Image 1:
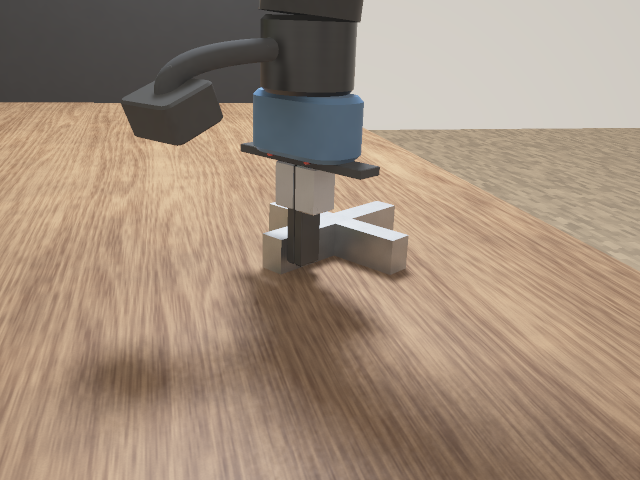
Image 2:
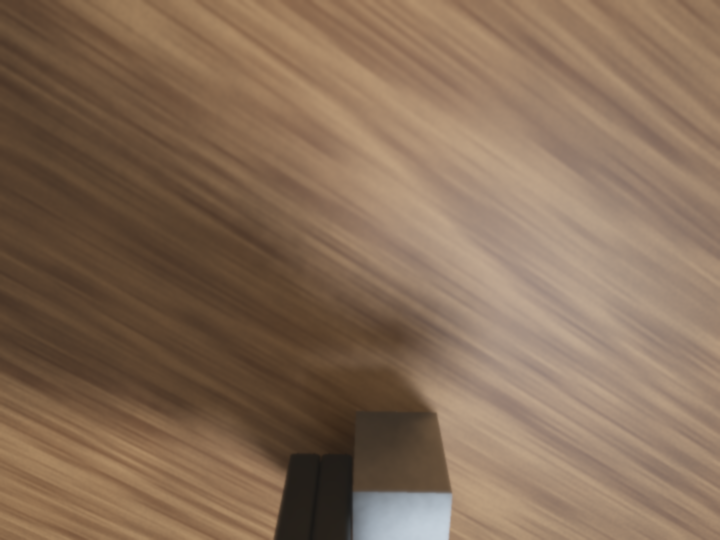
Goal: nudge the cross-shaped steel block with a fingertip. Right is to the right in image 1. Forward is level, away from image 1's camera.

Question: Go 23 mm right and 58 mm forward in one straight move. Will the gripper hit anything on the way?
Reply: Yes.
